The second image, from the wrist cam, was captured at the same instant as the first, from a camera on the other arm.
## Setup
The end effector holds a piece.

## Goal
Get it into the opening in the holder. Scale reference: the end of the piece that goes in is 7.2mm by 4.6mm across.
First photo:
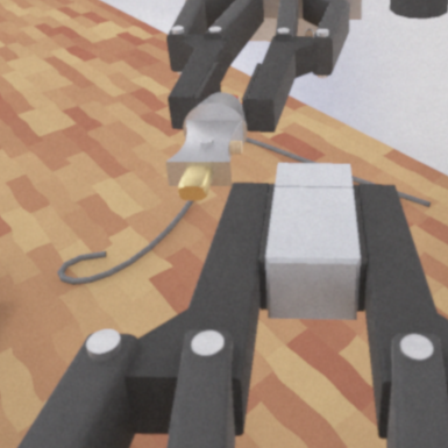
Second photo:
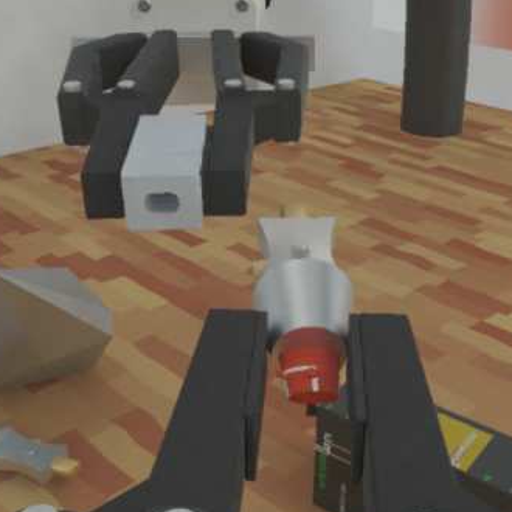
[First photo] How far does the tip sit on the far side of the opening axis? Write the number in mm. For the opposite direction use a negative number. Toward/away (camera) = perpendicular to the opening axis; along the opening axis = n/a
8
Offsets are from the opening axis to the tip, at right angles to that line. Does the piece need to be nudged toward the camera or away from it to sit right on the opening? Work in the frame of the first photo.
Toward it
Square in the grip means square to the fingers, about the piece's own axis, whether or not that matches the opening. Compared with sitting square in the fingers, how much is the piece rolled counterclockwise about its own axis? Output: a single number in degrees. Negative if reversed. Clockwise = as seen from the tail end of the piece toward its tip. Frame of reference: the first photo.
0
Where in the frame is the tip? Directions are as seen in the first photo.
(191, 193)
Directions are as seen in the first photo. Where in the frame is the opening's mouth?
(313, 188)
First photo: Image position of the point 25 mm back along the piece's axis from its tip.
(209, 146)
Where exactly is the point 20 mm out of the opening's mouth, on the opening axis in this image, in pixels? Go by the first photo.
(314, 150)
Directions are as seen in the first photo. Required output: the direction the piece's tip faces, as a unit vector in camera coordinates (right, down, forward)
[-0.02, 0.41, -0.91]
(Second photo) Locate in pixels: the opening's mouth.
(161, 203)
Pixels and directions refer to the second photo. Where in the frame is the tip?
(294, 211)
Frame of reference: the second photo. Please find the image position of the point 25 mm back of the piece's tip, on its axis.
(300, 271)
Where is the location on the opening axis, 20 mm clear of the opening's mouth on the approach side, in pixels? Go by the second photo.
(151, 249)
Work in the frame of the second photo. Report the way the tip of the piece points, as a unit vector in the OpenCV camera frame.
[-0.07, -0.48, 0.87]
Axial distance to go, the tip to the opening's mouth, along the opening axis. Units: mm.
1 mm
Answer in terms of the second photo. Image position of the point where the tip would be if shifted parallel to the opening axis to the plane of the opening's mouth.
(294, 209)
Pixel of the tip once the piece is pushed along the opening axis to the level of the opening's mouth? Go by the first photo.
(191, 195)
